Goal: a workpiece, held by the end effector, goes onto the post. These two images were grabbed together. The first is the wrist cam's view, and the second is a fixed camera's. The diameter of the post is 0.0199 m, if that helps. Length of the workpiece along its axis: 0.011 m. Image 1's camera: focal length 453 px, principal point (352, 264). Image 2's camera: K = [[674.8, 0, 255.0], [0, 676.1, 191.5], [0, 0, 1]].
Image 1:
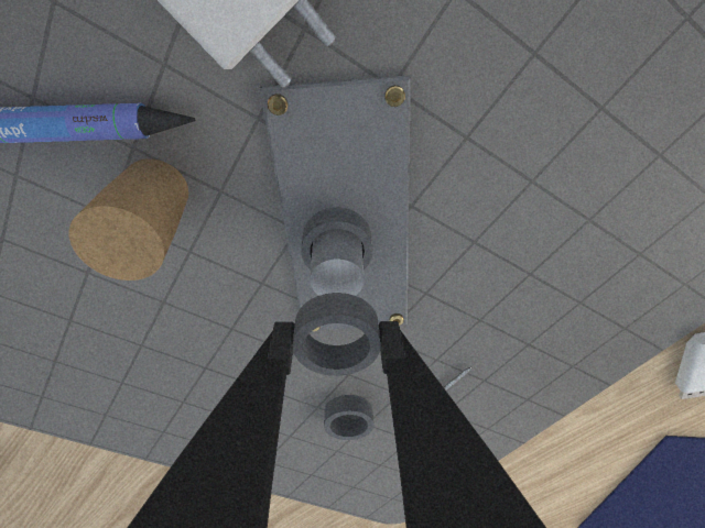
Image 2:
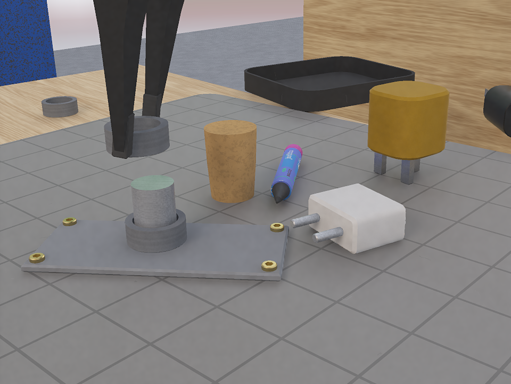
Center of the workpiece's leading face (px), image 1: (336, 323)
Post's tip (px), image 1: (337, 280)
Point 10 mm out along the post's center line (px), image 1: (337, 298)
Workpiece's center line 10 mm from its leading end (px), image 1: (336, 345)
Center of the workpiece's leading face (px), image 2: (138, 147)
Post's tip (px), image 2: (152, 182)
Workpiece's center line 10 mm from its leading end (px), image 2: (136, 126)
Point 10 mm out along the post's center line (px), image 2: (150, 162)
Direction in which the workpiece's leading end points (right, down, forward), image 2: [0.02, 0.93, 0.37]
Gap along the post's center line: 16.7 mm
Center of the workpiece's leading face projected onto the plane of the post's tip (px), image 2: (141, 181)
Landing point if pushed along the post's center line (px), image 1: (336, 292)

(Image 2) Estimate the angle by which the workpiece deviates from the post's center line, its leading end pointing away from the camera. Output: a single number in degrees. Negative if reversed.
0

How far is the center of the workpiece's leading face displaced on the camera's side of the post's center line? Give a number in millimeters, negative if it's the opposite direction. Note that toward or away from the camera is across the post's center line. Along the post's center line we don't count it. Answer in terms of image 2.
-2.2

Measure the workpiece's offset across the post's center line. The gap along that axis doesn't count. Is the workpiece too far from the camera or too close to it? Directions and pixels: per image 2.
Too far from the camera, by 2.2 mm.

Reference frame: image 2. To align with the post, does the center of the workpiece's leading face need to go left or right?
Right

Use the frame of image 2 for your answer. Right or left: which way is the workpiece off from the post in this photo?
It's off to the left.
